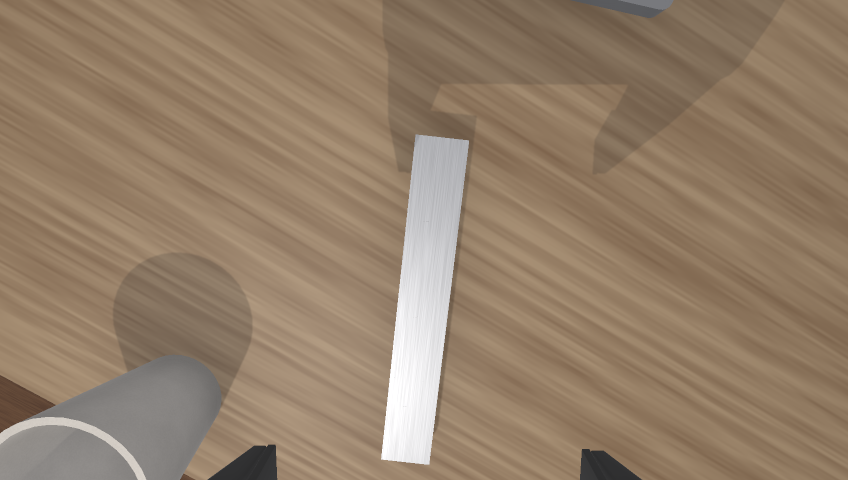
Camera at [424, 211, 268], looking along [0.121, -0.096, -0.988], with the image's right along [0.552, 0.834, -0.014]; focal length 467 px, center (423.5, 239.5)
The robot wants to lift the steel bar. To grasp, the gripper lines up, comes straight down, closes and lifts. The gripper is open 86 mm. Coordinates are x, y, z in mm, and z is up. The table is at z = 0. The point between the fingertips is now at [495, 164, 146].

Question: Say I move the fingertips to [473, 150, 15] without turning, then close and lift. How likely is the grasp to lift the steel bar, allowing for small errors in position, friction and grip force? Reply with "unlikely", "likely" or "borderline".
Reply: likely

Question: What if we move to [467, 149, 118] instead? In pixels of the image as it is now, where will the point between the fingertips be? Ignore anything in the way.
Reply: [347, 376]

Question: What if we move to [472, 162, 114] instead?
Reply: [387, 364]

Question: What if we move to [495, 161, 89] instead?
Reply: [422, 384]

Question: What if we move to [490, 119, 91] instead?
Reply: [331, 431]

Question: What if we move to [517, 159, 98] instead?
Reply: [450, 442]

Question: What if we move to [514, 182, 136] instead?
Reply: [513, 469]
